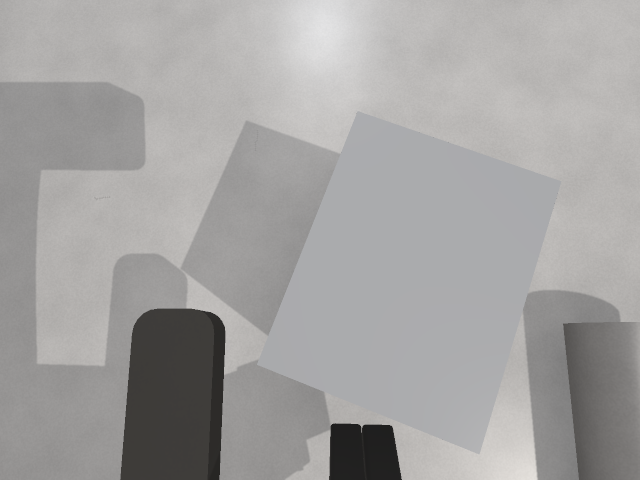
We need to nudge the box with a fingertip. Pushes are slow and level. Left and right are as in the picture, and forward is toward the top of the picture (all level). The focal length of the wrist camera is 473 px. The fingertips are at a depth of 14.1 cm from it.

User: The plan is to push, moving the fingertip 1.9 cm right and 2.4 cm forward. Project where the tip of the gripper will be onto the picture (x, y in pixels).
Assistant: (419, 374)

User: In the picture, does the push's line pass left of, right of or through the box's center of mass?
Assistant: Right of it

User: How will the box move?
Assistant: It slides, and turns counterclockwise by about 20° (seen from above).

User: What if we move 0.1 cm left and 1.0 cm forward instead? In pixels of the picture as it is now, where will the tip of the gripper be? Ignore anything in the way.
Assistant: (354, 423)

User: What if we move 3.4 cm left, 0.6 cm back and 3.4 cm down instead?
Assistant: (262, 453)
